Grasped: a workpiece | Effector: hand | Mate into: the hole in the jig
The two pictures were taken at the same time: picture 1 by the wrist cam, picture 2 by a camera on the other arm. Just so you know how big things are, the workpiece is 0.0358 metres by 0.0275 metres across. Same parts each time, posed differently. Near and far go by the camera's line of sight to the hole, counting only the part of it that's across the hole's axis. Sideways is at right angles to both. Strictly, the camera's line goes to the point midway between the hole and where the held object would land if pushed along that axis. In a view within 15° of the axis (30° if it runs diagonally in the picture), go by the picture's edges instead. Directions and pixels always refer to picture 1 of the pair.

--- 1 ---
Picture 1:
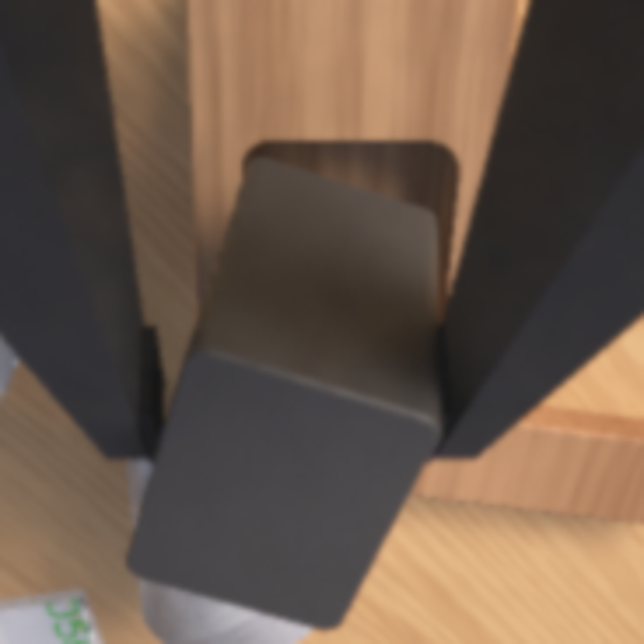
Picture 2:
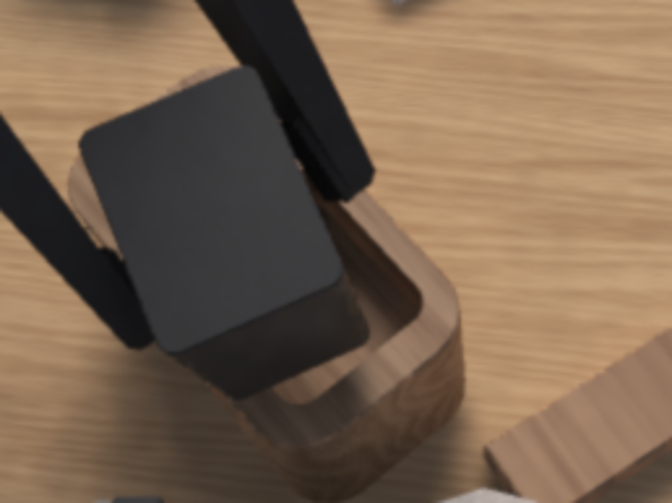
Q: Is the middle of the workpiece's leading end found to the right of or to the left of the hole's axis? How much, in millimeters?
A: left, 5.8 mm

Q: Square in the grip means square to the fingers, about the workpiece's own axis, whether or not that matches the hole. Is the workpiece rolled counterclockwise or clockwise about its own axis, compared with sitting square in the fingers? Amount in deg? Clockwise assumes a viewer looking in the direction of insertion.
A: clockwise, 15 degrees

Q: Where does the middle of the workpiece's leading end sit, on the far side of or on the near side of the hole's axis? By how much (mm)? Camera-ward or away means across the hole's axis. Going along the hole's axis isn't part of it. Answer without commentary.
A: near side, 1.0 mm
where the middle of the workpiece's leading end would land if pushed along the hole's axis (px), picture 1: (306, 271)

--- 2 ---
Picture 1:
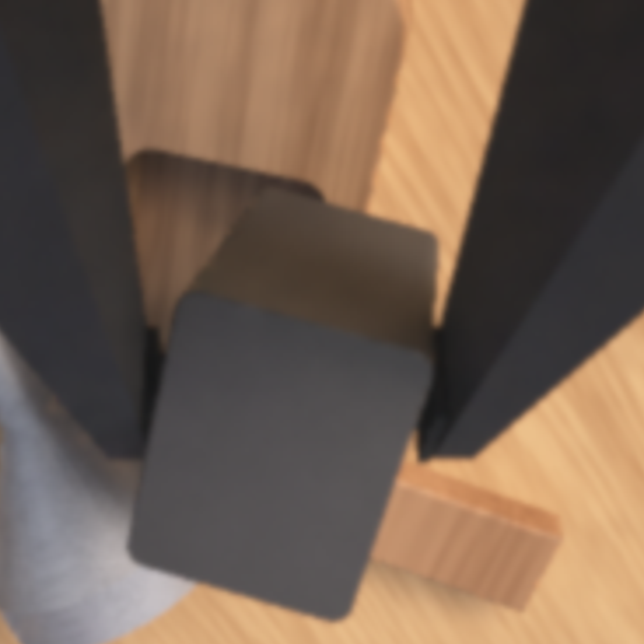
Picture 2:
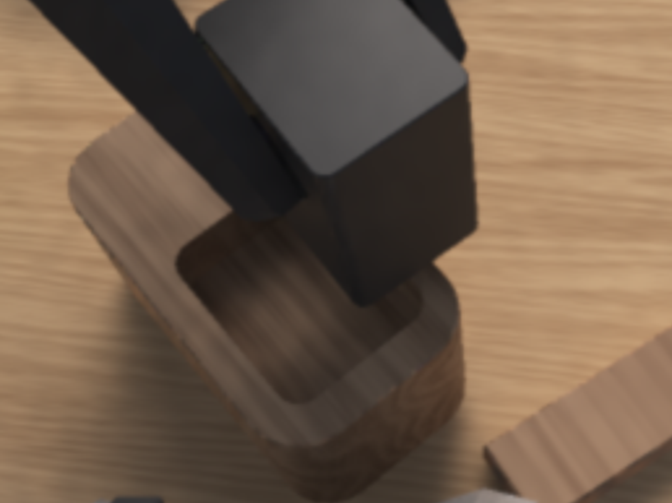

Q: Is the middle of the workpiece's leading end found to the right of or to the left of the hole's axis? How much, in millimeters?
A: right, 17.4 mm

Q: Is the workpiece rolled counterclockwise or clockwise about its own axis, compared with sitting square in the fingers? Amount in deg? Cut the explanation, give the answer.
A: clockwise, 13 degrees
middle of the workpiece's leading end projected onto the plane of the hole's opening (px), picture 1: (324, 306)

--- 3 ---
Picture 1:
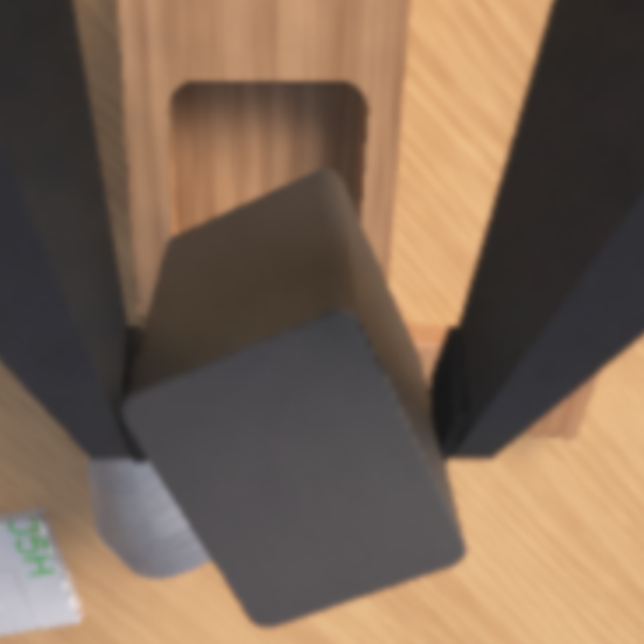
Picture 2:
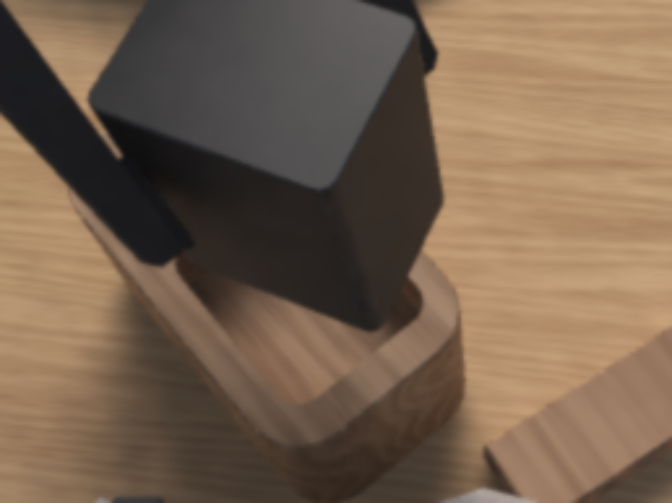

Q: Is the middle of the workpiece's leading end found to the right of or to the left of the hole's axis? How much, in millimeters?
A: right, 3.6 mm

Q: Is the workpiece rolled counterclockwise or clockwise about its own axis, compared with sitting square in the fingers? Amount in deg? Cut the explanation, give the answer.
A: counterclockwise, 26 degrees

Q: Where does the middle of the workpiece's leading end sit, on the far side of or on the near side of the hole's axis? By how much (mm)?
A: far side, 6.7 mm
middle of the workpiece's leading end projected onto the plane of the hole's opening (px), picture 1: (290, 240)

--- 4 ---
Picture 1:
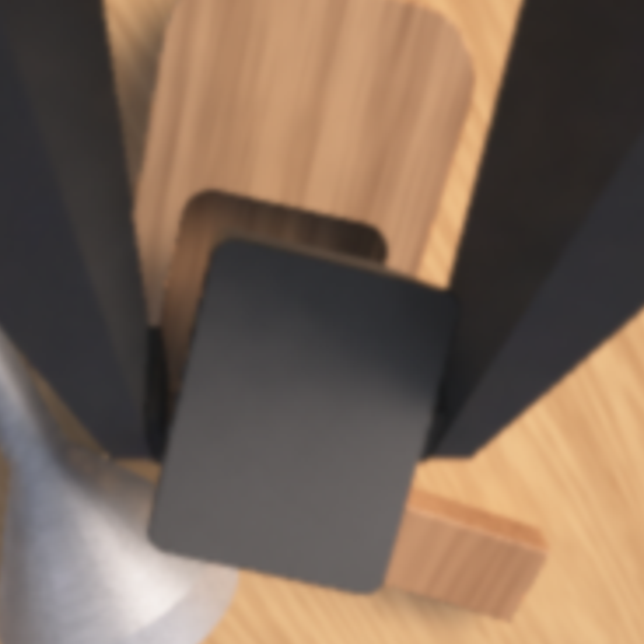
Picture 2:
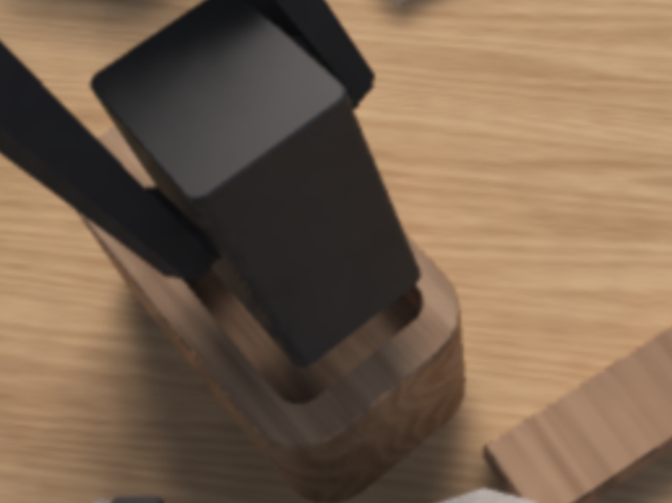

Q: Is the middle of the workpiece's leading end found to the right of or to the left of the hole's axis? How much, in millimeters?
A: right, 1.9 mm

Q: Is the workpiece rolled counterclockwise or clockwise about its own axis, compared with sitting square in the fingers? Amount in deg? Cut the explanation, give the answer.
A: clockwise, 14 degrees

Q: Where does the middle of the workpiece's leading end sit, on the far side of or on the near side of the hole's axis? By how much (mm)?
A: far side, 2.6 mm
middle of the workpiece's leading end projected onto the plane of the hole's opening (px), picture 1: (275, 344)
